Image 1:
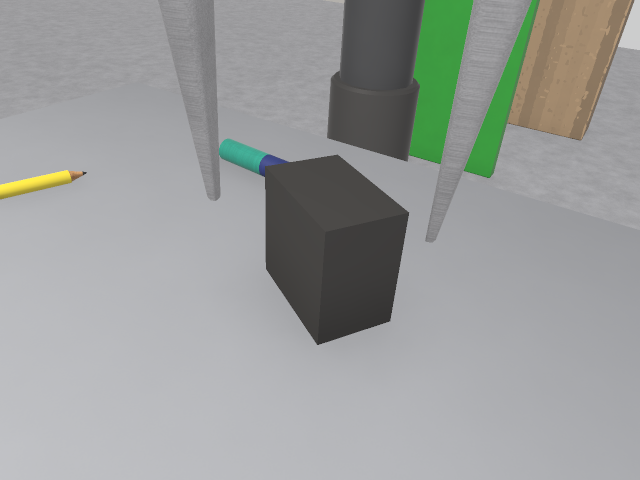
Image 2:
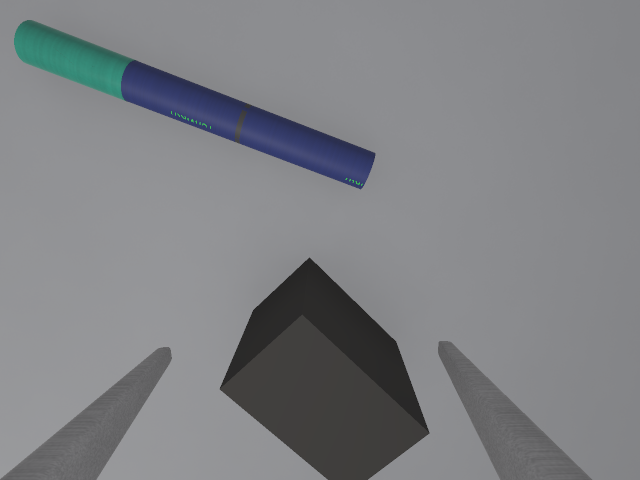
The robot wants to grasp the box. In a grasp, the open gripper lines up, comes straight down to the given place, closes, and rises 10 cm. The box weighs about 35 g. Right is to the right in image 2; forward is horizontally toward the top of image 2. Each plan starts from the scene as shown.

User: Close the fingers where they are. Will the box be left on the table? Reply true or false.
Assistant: false

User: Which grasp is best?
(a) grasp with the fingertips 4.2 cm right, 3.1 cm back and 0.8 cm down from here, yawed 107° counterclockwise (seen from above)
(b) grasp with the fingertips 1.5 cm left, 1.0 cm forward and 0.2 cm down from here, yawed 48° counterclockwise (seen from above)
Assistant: (b)

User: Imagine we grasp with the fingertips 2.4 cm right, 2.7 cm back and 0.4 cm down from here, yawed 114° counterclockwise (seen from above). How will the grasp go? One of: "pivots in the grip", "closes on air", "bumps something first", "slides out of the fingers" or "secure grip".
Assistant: bumps something first

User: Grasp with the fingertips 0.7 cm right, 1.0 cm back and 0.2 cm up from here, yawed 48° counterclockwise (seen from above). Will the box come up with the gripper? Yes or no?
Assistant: Yes

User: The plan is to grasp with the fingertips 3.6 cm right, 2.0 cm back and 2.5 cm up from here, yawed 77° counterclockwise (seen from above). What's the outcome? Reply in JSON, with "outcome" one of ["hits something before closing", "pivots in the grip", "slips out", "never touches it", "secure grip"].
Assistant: {"outcome": "never touches it"}

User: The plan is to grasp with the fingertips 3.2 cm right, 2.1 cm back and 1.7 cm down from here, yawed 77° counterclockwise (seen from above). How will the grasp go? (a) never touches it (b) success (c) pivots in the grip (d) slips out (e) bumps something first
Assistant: d

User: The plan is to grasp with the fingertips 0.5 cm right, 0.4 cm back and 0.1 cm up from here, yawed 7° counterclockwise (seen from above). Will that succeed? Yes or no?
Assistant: Yes

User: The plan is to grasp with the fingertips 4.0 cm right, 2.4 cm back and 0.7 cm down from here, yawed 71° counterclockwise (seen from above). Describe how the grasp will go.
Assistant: It slips out as the fingers close.

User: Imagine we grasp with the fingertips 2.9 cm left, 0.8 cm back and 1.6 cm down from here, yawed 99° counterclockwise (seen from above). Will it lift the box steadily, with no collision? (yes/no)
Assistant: no

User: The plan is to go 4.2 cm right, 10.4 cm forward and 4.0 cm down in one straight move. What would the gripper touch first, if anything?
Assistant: The marker

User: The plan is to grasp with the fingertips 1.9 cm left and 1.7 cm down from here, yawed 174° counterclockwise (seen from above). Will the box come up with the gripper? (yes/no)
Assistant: no

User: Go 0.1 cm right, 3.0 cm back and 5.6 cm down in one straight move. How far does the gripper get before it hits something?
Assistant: About 4.3 cm
